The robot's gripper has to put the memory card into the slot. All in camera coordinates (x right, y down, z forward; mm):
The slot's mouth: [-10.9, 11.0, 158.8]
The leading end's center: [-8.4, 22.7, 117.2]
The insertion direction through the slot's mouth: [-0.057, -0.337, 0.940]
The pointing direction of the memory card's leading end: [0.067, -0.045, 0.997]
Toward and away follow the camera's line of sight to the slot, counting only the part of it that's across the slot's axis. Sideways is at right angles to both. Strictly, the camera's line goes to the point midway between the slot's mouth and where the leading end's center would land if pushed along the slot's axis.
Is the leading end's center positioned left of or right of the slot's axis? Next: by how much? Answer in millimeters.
0.1 mm left

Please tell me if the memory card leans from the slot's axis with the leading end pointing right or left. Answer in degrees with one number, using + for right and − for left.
8

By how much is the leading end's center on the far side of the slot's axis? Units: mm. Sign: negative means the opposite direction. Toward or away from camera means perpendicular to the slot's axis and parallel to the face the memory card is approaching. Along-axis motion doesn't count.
-2.9

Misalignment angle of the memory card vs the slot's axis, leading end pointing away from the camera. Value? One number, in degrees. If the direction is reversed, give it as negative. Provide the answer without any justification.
17
